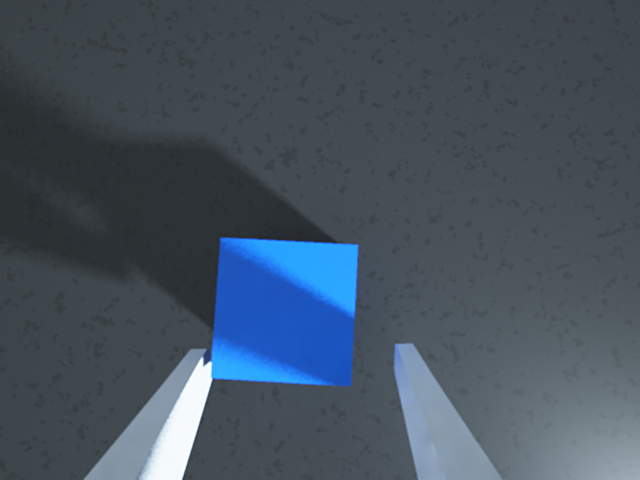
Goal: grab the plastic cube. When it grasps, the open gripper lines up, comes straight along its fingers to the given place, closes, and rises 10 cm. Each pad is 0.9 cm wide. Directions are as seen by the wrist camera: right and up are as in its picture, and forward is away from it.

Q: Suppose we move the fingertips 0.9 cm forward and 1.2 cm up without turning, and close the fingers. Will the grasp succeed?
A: Yes

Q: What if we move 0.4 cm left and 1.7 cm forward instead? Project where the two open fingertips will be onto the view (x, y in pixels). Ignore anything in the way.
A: [211, 344] and [370, 339]
